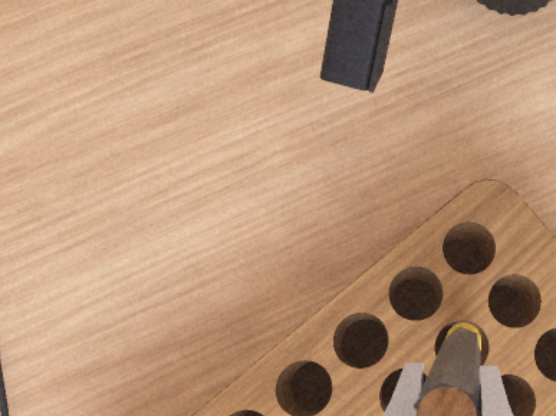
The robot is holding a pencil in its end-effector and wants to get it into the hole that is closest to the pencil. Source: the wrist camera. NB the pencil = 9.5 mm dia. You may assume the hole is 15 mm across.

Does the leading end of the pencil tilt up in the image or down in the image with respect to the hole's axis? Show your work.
Leading end at (463, 340)
50 mm back along its center line: (458, 362)
If it were straight, that would be at (481, 334)
The difference has a component of 28.1 px down in the image
At about 4.85 px/mm, that's 28.1 / 4.85 = 5.8 mm
Its tail end leans asin(5.8 / 50) = 7° that way, so its leading end points up in the image
Final answer: Up
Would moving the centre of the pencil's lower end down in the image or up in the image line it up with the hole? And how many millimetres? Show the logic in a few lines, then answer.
Leading end at (463, 340), hole at (462, 347)
Gap along the axis ≈ 7.8 mm
Pushed straight in, it lands at (461, 341)
Its miss has a component of 6.3 px up in the image
Scale that way ≈ 3.71 px/mm
Offset = 6.3 / 3.71 = 1.7 mm
Final answer: 1.7 mm down
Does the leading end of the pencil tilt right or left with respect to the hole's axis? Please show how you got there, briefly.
Leading end at (463, 340)
50 mm back along its center line: (458, 362)
If it were straight, that would be at (481, 334)
The difference has a component of 22.2 px left
At about 4.76 px/mm, that's 22.2 / 4.76 = 4.7 mm
Its tail end leans asin(4.7 / 50) = 5° that way, so its leading end points right
Final answer: Right
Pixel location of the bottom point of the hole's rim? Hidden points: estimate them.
(461, 375)
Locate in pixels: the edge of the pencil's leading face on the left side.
(449, 340)
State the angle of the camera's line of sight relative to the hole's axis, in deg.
4
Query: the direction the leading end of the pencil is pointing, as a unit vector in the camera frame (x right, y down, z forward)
[-0.01, 0.09, 1.00]
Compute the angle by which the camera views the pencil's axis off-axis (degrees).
5
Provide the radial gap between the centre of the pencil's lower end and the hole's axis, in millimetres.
1.7
